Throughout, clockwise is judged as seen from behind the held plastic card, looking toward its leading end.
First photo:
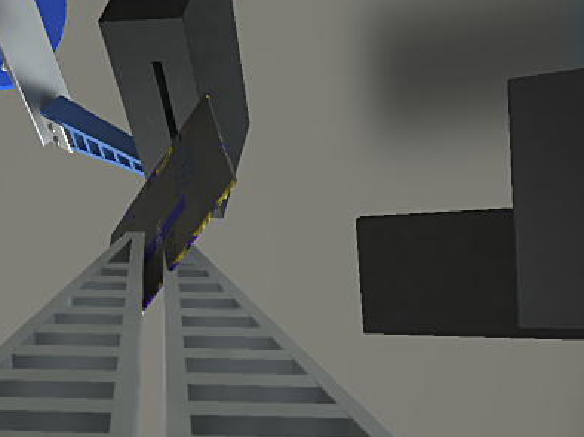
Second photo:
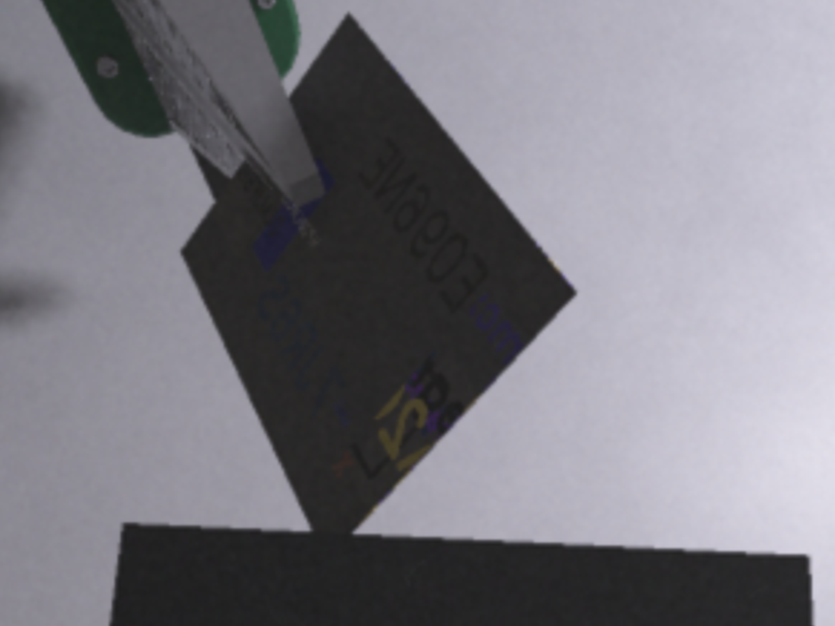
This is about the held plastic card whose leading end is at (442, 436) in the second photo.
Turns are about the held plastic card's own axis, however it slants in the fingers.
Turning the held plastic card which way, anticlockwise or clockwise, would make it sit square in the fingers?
anticlockwise

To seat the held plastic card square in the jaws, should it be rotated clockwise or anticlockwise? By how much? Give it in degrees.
anticlockwise, 32 deg
